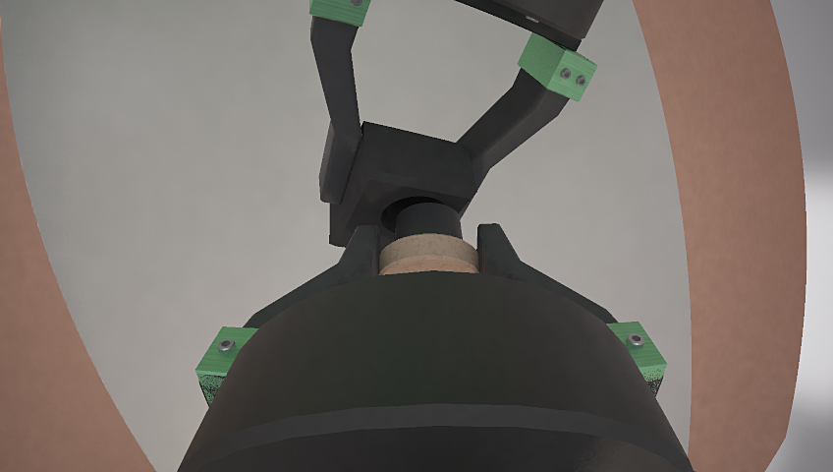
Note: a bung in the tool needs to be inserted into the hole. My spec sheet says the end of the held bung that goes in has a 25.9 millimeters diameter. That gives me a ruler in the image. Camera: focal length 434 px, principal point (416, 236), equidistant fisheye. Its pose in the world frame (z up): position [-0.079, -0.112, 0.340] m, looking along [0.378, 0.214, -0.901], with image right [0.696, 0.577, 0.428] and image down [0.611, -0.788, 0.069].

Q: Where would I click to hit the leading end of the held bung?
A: (428, 221)
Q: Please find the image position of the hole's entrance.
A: (414, 217)
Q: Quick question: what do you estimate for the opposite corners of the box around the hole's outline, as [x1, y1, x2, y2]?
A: [380, 196, 448, 235]
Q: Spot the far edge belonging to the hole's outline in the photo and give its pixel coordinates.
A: (417, 234)
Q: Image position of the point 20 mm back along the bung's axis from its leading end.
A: (429, 267)
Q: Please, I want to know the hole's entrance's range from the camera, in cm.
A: 16.8 cm
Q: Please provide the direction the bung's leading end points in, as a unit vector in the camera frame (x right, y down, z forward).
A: [0.00, -0.85, 0.53]
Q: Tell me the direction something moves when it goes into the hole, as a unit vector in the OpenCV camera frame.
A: [-0.10, -0.84, 0.53]
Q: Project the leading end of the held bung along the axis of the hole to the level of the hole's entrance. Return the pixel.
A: (427, 215)
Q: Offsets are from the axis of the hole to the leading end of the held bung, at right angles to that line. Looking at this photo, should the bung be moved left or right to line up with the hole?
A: It should be moved left.
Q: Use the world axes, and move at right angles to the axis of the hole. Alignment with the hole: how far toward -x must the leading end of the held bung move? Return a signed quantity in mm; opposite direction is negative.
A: 2.9
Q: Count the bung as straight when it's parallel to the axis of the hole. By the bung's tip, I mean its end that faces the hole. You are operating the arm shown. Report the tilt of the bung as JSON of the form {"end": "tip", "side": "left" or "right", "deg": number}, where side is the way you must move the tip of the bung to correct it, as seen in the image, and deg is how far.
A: {"end": "tip", "side": "left", "deg": 6}
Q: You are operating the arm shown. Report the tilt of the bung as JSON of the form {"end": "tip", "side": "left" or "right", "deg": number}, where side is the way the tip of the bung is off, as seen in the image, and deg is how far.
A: {"end": "tip", "side": "right", "deg": 6}
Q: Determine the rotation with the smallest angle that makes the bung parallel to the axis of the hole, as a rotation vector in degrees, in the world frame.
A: [-4, 1, 4]
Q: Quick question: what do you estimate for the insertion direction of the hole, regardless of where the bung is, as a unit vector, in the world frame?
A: [-0.39, 0.72, -0.58]
